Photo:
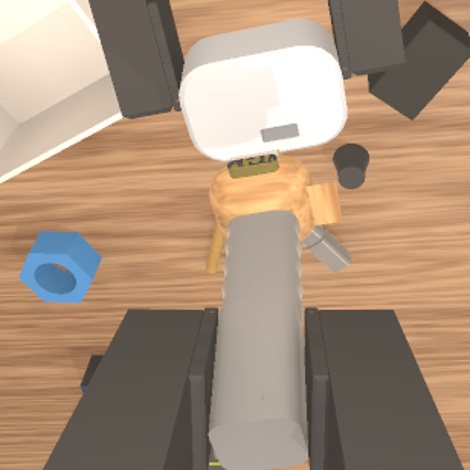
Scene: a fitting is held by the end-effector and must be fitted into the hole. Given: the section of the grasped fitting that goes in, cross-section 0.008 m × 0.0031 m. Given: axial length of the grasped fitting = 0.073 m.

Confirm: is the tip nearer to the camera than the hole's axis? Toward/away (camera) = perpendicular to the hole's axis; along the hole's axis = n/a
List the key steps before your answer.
Tip at (265, 156), hole at (279, 133)
Gap along the axis ≈ 6.5 mm
Pushed straight in, it lands at (264, 141)
Its miss has a component of 7.2 px further from the camera
Scale that way ≈ 3.82 px/mm
Offset = 7.2 / 3.82 = 1.9 mm
Answer: no

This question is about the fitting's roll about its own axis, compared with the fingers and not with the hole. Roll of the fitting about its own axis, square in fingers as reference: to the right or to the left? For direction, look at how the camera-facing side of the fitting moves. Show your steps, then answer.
Across its tip, its midline runs from (251, 159) to (279, 154)
Square in the fingers, that would run from (250, 156) to (279, 156)
So it's rolled about 12° to the left
Answer: left

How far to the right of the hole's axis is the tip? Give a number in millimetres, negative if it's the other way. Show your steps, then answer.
Tip at (265, 156), hole at (279, 133)
Gap along the axis ≈ 6.5 mm
Pushed straight in, it lands at (264, 141)
Its miss has a component of 15.5 px to the left
Scale that way ≈ 4.4 px/mm
Offset = 15.5 / 4.4 = 3.5 mm
Answer: -3.5

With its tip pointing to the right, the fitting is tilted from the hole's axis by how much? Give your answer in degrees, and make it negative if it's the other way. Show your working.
Tip at (265, 156)
50 mm back along its center line: (261, 324)
If it were straight, that would be at (270, 319)
The difference has a component of 8.6 px to the left
At about 6.09 px/mm, that's 8.6 / 6.09 = 1.4 mm
Its back end leans asin(1.4 / 50) = 2° that way, so its tip points to the right
Answer: 2

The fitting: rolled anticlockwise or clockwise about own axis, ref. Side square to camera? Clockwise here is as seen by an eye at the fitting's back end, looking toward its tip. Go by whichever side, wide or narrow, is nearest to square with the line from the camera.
anticlockwise

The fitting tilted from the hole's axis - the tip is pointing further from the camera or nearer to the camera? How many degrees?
1 degree nearer
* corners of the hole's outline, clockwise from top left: (260, 130), (296, 123), (299, 136), (263, 143)
